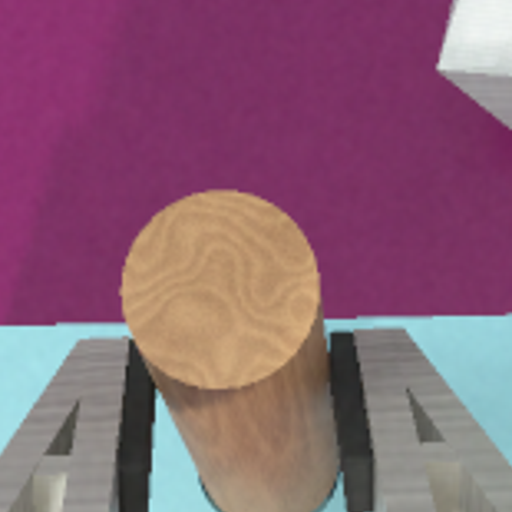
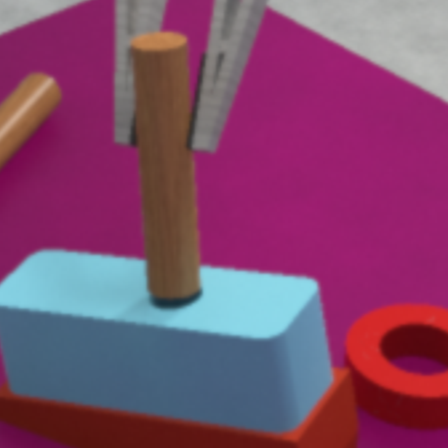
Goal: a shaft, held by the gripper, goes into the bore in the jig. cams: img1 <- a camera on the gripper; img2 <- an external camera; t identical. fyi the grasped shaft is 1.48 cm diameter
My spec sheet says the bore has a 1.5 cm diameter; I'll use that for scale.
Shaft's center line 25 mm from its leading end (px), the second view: (168,201)

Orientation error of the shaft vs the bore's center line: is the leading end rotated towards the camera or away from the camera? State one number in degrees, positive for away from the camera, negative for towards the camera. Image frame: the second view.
-5

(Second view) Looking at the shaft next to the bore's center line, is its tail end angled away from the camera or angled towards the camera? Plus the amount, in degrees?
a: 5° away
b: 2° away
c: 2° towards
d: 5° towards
a

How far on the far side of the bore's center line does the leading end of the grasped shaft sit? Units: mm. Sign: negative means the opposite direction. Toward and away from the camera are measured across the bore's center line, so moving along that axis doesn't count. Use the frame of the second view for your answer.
-0.1
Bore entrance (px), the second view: (175,295)
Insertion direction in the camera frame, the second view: [0.16, 0.90, 0.40]
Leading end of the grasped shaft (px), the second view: (174,287)
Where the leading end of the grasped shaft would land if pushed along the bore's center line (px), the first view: (268,460)
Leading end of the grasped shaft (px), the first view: (268,452)

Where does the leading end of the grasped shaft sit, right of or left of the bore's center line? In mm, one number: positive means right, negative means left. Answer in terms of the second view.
0.0
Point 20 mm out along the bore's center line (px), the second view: (163,230)
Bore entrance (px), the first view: (268,460)
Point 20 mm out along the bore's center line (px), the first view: (268,397)
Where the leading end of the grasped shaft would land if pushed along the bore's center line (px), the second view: (175,295)

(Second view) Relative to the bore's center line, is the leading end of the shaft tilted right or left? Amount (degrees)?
7° left

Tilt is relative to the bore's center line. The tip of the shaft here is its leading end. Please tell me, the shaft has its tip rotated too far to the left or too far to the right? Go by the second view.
Too far to the left.
